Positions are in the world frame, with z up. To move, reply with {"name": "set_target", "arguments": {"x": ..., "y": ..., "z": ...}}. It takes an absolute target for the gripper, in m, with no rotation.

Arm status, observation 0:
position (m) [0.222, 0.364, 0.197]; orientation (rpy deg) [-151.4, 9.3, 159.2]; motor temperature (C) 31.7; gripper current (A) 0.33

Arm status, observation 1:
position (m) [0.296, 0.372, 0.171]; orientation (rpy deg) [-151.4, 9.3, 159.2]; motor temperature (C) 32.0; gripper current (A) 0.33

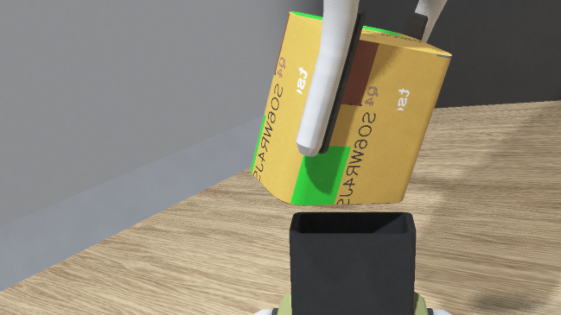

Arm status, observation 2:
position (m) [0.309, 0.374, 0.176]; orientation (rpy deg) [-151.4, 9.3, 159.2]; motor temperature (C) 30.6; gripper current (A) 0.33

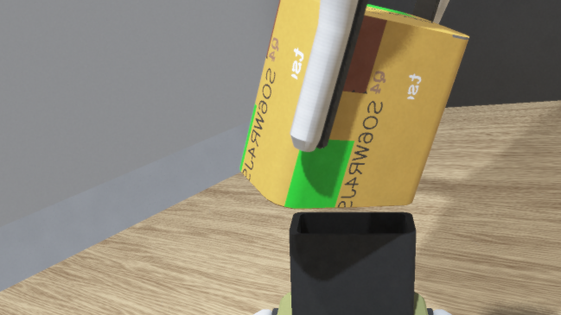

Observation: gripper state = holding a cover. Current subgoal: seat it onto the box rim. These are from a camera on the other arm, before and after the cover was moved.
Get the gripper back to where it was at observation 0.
{"name": "set_target", "arguments": {"x": 0.222, "y": 0.364, "z": 0.197}}
